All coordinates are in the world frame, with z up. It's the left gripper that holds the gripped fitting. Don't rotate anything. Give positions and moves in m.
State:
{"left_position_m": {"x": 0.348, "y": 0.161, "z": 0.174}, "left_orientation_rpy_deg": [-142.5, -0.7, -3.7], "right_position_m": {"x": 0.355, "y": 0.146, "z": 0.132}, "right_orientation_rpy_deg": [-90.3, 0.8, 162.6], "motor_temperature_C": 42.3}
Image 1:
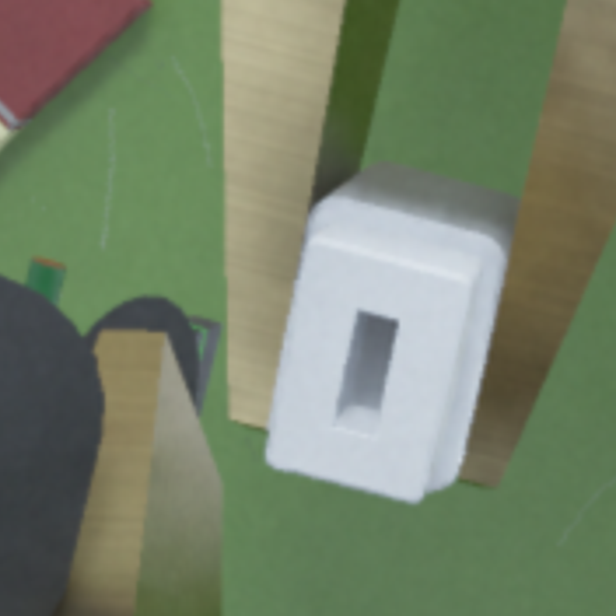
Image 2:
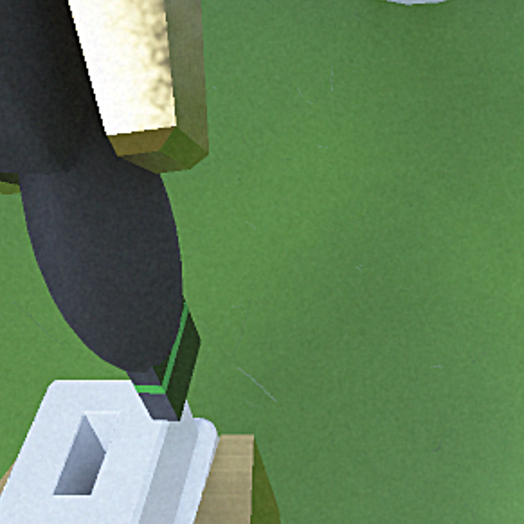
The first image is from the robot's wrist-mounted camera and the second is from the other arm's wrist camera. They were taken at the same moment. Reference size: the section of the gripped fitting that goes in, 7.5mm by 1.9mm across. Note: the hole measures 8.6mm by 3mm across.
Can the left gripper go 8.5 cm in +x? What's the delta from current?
{"x": 0.085, "y": 0.000, "z": 0.000}
